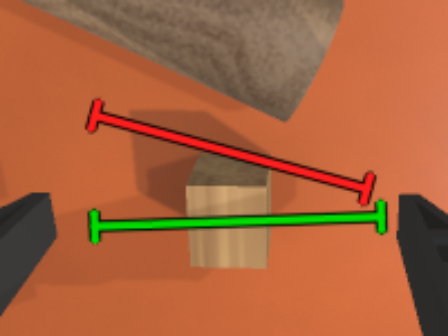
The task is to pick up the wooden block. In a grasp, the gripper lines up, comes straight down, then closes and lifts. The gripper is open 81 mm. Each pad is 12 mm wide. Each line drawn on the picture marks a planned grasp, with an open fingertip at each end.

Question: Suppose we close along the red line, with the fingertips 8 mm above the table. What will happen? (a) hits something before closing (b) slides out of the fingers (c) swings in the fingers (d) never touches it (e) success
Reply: b
